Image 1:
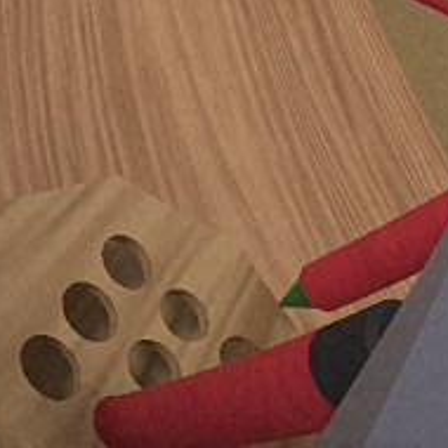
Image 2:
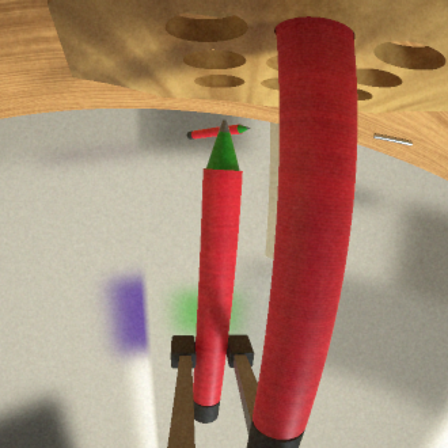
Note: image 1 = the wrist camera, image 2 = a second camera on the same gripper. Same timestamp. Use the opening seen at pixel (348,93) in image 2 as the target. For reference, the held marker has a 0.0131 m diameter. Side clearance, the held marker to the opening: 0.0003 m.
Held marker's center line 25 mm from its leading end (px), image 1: (342, 277)
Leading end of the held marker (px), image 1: (280, 305)

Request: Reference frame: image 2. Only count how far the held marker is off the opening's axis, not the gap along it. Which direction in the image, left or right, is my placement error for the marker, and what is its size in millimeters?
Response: Left, 38 mm

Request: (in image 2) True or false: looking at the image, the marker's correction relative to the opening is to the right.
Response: True
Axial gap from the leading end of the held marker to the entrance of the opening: 0.009 m
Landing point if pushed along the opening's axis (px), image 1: (262, 313)
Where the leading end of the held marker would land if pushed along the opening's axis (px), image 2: (224, 95)

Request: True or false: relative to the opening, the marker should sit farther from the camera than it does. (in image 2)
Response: False
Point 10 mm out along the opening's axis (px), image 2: (349, 126)
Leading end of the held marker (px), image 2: (224, 120)
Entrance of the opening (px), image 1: (127, 262)
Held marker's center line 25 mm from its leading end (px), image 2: (221, 193)

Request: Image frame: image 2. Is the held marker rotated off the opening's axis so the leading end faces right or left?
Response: Right

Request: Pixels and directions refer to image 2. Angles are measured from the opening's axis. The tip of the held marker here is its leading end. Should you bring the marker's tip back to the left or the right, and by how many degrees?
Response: The left, 2°
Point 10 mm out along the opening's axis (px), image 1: (143, 251)

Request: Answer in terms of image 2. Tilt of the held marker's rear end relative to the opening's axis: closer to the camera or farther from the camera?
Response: Farther

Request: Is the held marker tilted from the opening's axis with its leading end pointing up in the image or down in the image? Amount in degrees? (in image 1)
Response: 1° up
